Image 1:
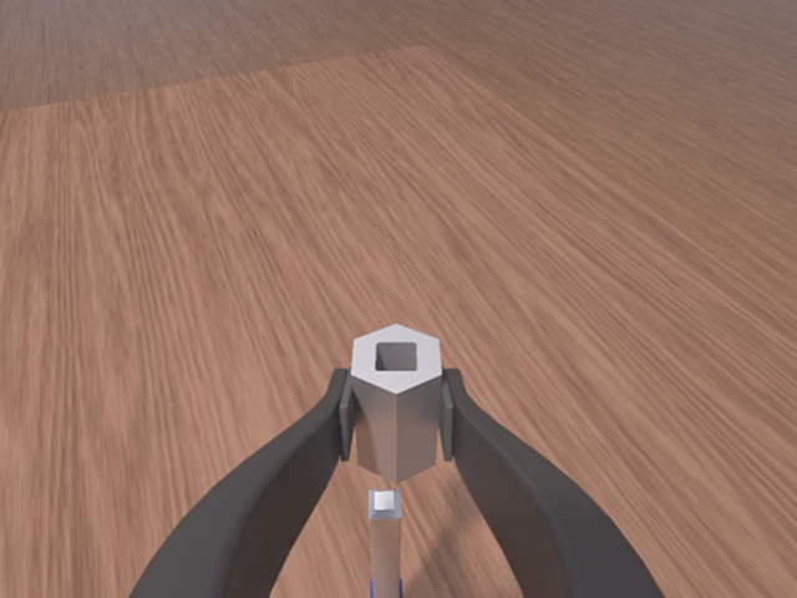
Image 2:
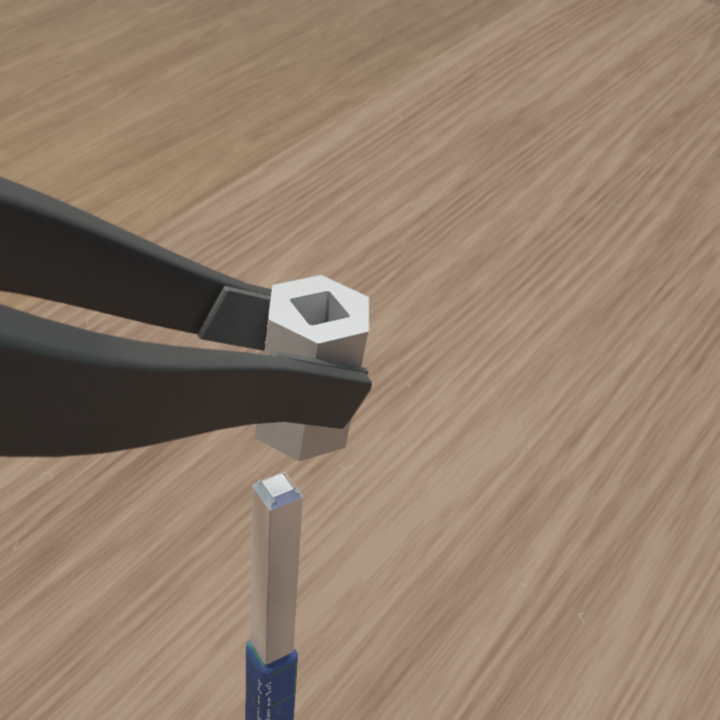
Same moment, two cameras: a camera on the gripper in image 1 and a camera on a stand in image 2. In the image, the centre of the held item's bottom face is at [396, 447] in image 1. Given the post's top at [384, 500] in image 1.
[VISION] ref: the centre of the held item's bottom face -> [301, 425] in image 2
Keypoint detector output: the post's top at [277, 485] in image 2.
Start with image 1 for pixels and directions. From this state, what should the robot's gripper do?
Swing the held item's tail end 5° toward the viewer, pivoting on its bottom. Twist it 2° anticlockwise, as seen from its tail end. Shift the held item 4 mm to the left and 4 mm toward the viewer. Then guide it straight on.
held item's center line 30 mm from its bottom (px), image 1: [396, 368]
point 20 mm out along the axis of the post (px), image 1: [383, 463]
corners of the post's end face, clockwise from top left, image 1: [371, 488], [397, 487], [398, 512], [371, 513]
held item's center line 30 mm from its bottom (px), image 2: [317, 322]
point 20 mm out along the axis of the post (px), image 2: [279, 428]
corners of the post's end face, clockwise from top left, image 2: [256, 480], [284, 469], [299, 490], [271, 502]
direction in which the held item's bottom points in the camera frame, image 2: [-0.15, 0.77, 0.63]
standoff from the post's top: 22 mm
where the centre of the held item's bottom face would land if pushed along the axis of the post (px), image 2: [297, 490]
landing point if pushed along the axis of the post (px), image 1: [396, 489]

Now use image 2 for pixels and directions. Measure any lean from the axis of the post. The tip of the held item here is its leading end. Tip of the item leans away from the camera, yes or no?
No

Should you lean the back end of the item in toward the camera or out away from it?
toward
